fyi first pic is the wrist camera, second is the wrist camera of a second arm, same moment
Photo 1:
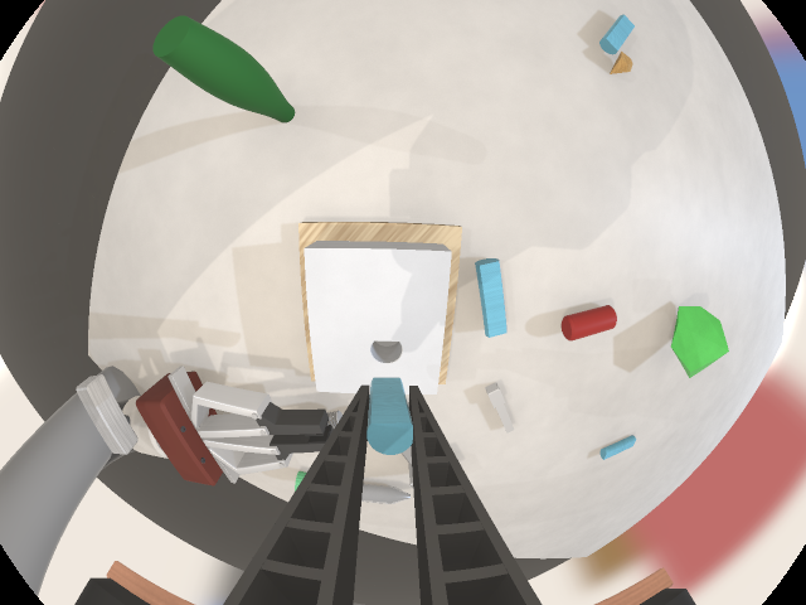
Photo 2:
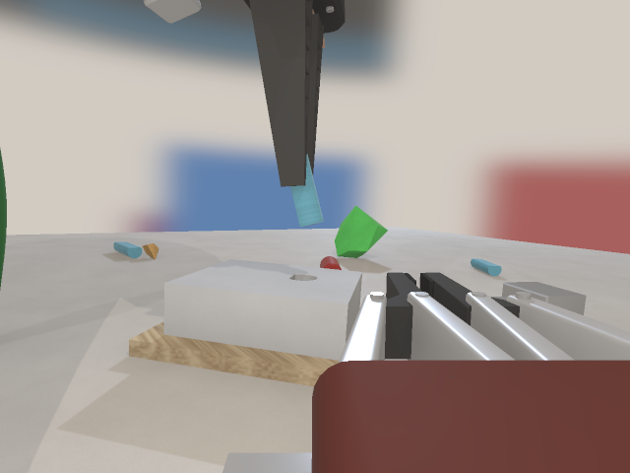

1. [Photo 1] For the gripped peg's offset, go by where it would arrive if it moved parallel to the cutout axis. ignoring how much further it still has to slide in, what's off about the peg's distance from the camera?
it's too far
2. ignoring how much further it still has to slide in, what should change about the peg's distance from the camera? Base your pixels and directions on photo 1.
make it closer
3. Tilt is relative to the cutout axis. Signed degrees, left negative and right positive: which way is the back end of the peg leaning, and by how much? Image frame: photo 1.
+2°
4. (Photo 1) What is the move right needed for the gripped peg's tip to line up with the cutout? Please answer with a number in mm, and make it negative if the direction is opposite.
-0.4
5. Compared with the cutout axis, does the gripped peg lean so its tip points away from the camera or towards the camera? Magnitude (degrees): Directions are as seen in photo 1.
Away, 18 degrees
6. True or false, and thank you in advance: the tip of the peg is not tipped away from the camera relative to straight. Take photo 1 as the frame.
False
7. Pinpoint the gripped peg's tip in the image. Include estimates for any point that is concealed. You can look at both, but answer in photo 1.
(386, 386)
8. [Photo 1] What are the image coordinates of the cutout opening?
(386, 350)
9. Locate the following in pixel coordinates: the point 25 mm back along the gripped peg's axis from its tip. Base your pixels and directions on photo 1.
(388, 404)
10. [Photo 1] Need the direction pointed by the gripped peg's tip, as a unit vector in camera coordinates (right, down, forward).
[-0.08, -0.04, 1.00]
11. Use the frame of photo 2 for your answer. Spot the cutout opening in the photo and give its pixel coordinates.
(301, 276)
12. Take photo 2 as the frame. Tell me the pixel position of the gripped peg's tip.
(310, 224)
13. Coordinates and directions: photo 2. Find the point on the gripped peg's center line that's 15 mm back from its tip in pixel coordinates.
(304, 200)
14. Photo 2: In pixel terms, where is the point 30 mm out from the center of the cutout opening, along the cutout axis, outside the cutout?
(304, 227)
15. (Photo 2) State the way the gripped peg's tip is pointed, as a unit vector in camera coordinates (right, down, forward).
[0.23, 0.97, 0.01]
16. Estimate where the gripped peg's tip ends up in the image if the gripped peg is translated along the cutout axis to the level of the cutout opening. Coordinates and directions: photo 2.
(307, 277)
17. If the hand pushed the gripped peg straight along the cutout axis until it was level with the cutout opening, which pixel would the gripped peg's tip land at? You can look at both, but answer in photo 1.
(387, 355)
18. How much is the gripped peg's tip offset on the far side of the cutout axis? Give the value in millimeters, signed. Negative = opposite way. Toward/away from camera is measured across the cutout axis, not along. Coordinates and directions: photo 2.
-0.3
